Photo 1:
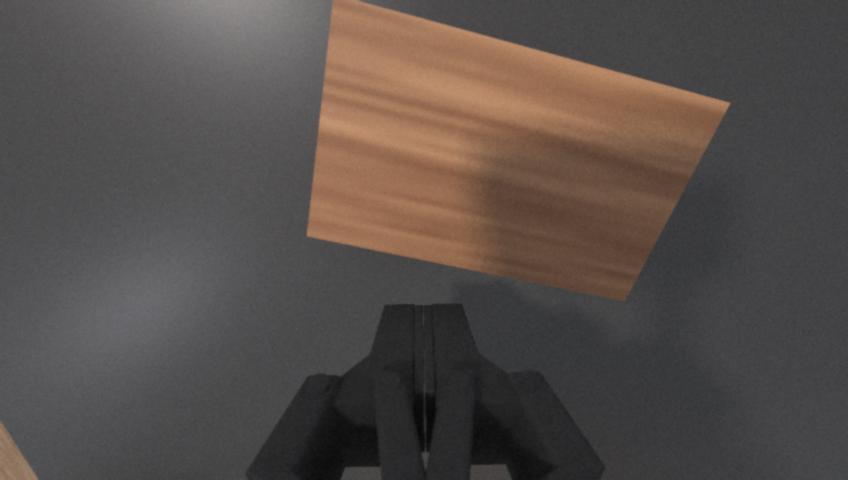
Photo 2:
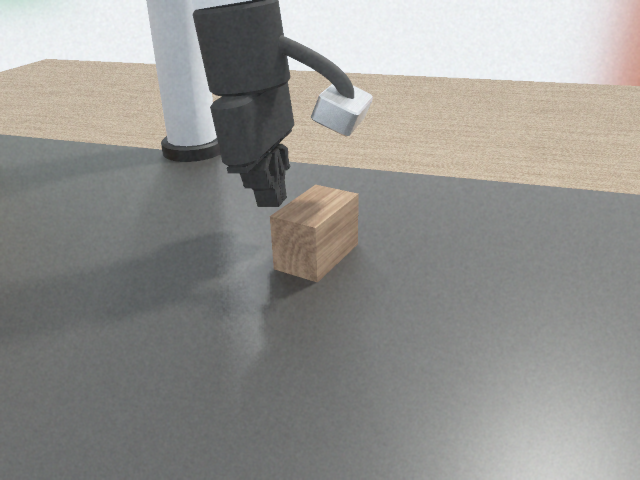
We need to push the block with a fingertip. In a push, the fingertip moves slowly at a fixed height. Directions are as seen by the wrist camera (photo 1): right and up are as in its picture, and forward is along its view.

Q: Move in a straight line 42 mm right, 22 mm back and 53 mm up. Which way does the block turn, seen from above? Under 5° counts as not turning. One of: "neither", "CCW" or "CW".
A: CCW

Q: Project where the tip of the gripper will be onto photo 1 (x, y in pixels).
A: (596, 140)

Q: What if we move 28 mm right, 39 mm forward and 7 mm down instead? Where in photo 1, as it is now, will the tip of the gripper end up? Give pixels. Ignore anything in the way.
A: (491, 325)

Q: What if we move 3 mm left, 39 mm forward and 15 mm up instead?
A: (415, 273)
